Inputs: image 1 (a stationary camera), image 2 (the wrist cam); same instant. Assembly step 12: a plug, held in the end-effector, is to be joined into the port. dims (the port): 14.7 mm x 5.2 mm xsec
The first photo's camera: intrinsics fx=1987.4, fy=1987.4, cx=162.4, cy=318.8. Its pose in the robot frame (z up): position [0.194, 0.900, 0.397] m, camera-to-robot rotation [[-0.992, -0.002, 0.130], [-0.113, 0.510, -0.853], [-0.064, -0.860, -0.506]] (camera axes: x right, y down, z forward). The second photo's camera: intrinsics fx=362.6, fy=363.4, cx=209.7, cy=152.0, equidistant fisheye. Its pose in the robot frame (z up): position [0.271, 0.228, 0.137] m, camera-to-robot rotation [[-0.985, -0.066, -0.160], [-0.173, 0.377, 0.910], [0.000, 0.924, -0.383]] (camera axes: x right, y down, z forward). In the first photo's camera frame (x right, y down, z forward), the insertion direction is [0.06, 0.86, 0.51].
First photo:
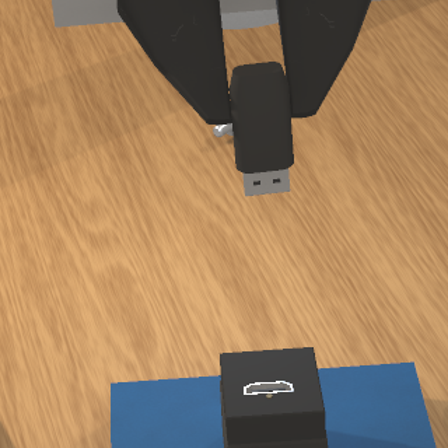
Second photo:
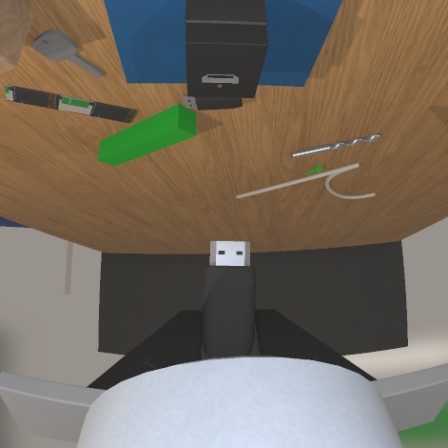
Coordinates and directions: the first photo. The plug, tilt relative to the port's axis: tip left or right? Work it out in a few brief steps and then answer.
Tip at x=267, y=191
30 mm back along its center line: x=260, y=102
If it were straight, that would be at x=263, y=102
The difference has a component of 3.2 px left
At about 3.32 px/mm, that's 3.2 / 3.32 = 1.0 mm
Its back end leans asin(1.0 / 30) = 2° that way, so its tip points right
=> right
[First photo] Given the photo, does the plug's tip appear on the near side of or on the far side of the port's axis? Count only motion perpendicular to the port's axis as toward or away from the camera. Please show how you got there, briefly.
The first photo: tip at x=267, y=191, port at x=268, y=387
The second photo: tip at x=230, y=241, port at x=220, y=78
Let g be the gap along the axis, d the offset away from the first photo's camera, and s the offset to the right in the first photo
s ≈ 2.3 mm
In the first photo it looks 60.7 mm out along the axis: 0.84 g + 0.54 d = 60.7
In the second photo it looks 55.8 mm out along the axis: 0.83 g - 0.56 d + 0.07 s = 55.8
Solving: g = 69.7 mm, d = 4.0 mm
=> far side
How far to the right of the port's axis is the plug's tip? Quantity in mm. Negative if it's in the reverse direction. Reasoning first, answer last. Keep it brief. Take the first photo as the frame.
Tip at x=267, y=191, port at x=268, y=387
Gap along the axis ≈ 69.7 mm
Pushed straight in, it lands at x=275, y=381
Its miss has a component of 7.2 px right
Scale that way ≈ 3.07 px/mm
Offset = 7.2 / 3.07 = 2.3 mm
=> 2.3
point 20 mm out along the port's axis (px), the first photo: x=265, y=335
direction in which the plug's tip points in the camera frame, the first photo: [0.10, 0.86, 0.50]
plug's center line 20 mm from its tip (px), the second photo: x=229, y=298
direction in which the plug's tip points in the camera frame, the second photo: [0.03, -0.92, 0.39]
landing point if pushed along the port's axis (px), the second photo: x=226, y=74
